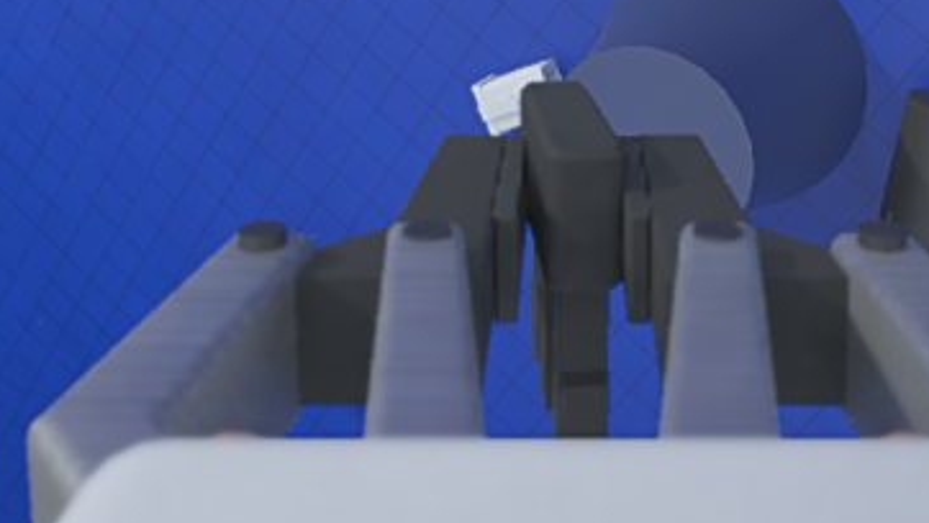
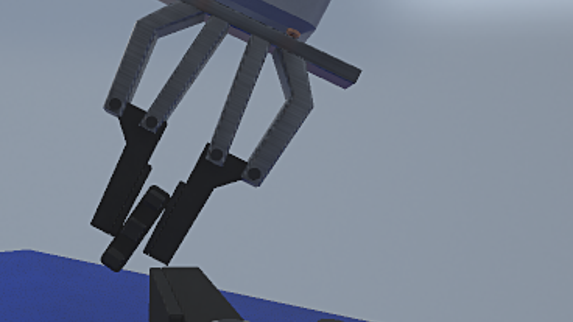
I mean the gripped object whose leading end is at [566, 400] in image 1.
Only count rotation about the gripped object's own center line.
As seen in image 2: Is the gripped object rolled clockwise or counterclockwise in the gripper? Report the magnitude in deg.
Clockwise, 7°
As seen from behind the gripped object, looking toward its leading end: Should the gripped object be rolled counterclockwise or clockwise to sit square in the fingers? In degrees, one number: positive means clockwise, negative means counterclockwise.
+7
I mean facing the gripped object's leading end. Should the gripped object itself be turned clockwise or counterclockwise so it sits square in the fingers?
Counterclockwise
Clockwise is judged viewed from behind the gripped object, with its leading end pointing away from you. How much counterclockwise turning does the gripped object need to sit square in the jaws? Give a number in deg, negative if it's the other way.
-7
